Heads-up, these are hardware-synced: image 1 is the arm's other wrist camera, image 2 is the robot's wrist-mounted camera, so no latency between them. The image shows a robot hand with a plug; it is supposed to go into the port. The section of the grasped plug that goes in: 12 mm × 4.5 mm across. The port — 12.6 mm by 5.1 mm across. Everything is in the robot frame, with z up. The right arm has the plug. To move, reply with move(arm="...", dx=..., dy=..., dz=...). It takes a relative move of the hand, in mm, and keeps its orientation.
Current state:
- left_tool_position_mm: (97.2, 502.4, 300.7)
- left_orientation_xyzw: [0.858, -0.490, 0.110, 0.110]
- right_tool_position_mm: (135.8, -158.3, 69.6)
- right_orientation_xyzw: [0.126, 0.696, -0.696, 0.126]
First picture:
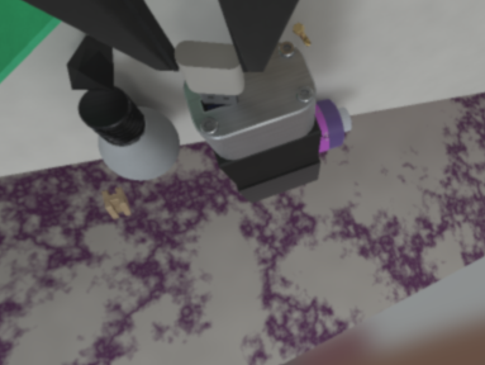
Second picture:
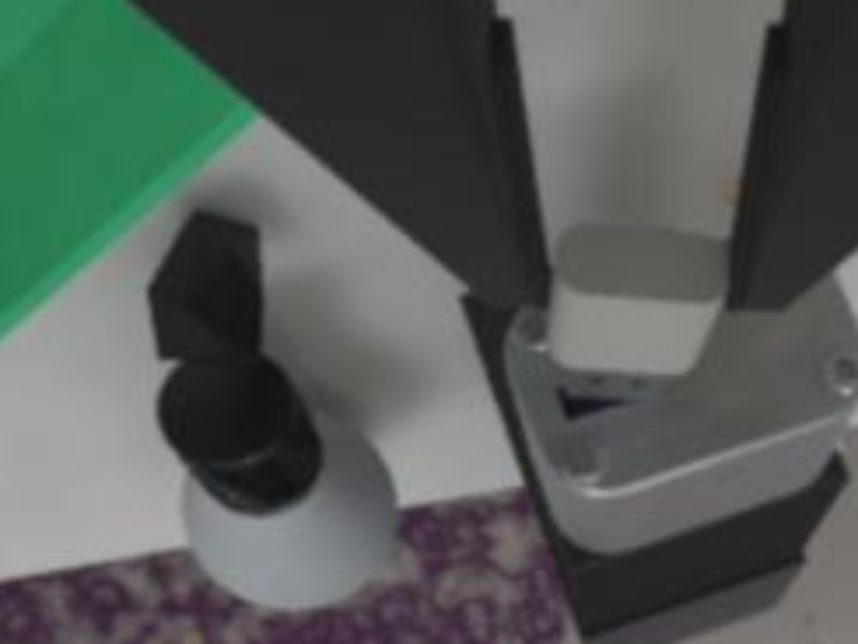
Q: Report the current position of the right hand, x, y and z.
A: (135.8, -158.3, 69.6)
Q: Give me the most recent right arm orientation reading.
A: [0.126, 0.696, -0.696, 0.126]
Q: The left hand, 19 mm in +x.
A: move(arm="left", dx=19.0, dy=0.0, dz=0.0)
